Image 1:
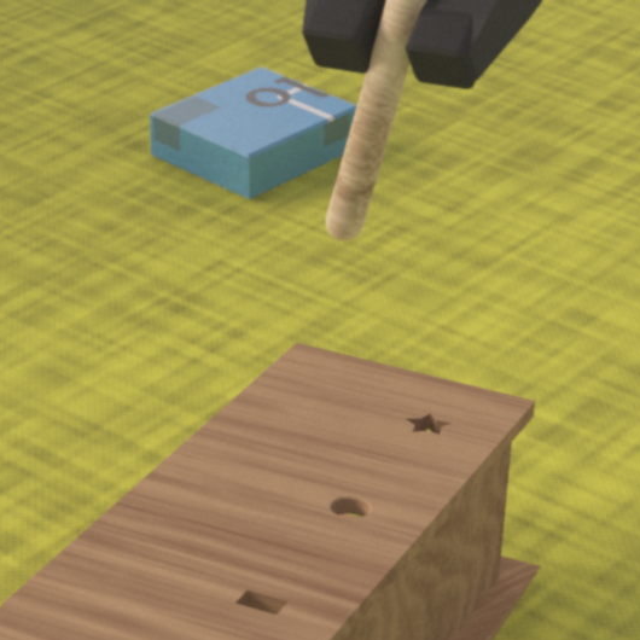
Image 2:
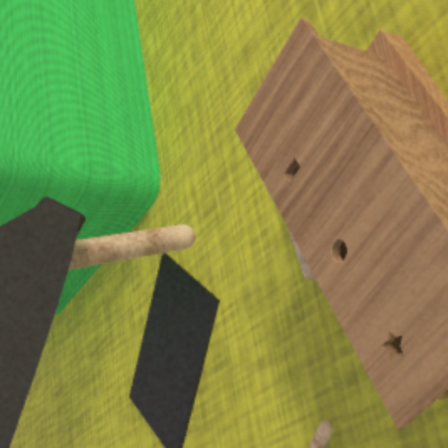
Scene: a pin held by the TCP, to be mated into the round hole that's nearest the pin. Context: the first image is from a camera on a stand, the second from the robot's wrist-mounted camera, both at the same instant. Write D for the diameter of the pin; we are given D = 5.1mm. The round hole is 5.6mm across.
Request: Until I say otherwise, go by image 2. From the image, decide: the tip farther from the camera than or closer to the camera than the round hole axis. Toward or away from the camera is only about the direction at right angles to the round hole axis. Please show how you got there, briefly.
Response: Image 2: tip at (193, 235), round hole at (338, 250)
Image 1: tip at (340, 238), round hole at (350, 507)
Let g be the gap along the axis, d the offset away from image 2's camera, and s the offset downward in image 2
s ≈ -3.5 mm
In image 2 it looks 29.4 mm out along the axis: 0.74 g + 0.68 d + 0.01 s = 29.4
In image 1 it looks 35.5 mm out along the axis: 0.87 g - 0.44 d + 0.23 s = 35.5
Solving: g = 41.0 mm, d = -1.4 mm
Final answer: closer
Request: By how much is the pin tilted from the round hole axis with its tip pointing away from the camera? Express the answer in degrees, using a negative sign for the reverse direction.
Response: -7
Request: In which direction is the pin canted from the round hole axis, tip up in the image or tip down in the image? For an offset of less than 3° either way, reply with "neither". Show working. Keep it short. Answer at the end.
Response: Tip at (193, 235)
20 mm back along its center line: (91, 251)
If it were straight, that would be at (94, 234)
The difference has a component of 17.9 px down in the image
At about 5.44 px/mm, that's 17.9 / 5.44 = 3.3 mm
Its back end leans asin(3.3 / 20) = 9° that way, so its tip points up in the image
Final answer: up
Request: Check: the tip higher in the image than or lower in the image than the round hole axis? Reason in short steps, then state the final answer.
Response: Tip at (193, 235), round hole at (338, 250)
Gap along the axis ≈ 41.1 mm
Pushed straight in, it lands at (342, 236)
Its miss has a component of 13.9 px up in the image
Scale that way ≈ 3.98 px/mm
Offset = 13.9 / 3.98 = 3.5 mm
Final answer: higher
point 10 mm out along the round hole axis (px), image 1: (354, 444)
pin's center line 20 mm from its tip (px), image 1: (378, 102)
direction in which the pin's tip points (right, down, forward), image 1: [-0.25, 0.86, 0.45]
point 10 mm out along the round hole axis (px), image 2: (308, 251)
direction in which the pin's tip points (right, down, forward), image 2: [0.75, -0.16, 0.64]
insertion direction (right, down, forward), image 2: [0.68, 0.01, 0.73]
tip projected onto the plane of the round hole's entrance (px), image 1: (324, 507)
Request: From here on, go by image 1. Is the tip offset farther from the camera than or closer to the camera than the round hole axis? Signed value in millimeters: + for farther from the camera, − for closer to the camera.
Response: -0.5
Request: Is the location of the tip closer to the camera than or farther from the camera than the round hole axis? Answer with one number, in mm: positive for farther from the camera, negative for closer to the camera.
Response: -0.5
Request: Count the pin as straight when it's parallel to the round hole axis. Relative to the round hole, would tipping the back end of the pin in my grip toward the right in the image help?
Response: No
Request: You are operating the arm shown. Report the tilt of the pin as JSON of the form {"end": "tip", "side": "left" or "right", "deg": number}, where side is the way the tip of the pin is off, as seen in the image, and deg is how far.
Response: {"end": "tip", "side": "left", "deg": 11}
